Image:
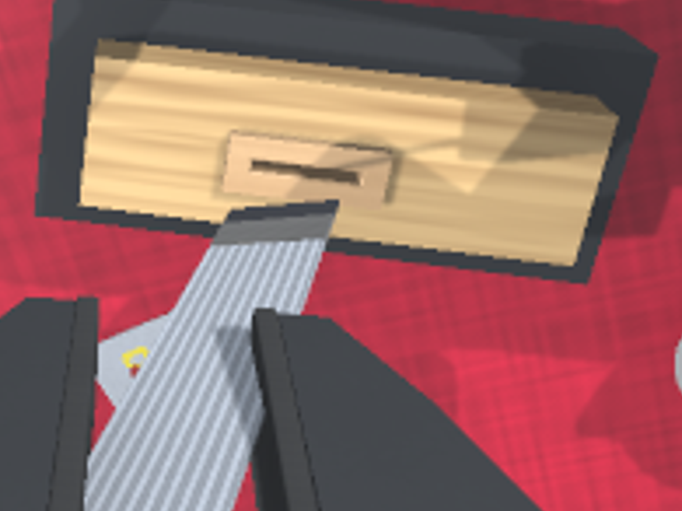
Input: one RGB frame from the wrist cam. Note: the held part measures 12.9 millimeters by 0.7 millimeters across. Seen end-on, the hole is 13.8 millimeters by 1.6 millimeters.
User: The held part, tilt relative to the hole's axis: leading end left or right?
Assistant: right

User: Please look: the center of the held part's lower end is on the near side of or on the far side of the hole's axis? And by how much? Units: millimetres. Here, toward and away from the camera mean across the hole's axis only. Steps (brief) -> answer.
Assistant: Leading end at (283, 206), hole at (306, 172)
Gap along the axis ≈ 9.9 mm
Pushed straight in, it lands at (274, 169)
Its miss has a component of 11.3 px to the near side
Scale that way ≈ 7.15 px/mm
Offset = 11.3 / 7.15 = 1.6 mm
=> 1.6 mm to the near side

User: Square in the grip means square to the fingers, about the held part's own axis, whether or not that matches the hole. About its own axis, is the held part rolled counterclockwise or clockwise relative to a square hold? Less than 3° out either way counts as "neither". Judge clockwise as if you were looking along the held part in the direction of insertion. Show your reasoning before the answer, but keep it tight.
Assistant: Across its leading end, its midline runs from (231, 211) to (339, 201)
Square in the fingers, that would run from (230, 196) to (340, 217)
So it's rolled about 18° counterclockwise
=> counterclockwise

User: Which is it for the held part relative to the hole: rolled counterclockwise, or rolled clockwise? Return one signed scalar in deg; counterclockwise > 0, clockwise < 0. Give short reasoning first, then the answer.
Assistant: Across its leading end, its midline runs from (231, 211) to (339, 201)
Matched to the hole, that would run from (230, 192) to (339, 221)
So it's rolled about 22° counterclockwise
=> 22

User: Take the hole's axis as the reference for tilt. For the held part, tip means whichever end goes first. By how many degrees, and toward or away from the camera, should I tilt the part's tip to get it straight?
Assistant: 7 degrees, toward the camera.

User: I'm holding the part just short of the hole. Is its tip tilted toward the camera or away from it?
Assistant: Away from the camera.
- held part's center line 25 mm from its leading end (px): (233, 315)
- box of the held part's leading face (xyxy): [230, 199, 339, 213]
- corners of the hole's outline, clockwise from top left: (252, 160), (362, 173), (360, 185), (250, 172)
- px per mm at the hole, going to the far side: 7.1
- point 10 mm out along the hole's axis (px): (318, 210)
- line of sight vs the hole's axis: 27°
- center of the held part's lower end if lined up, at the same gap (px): (318, 210)
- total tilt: 18°
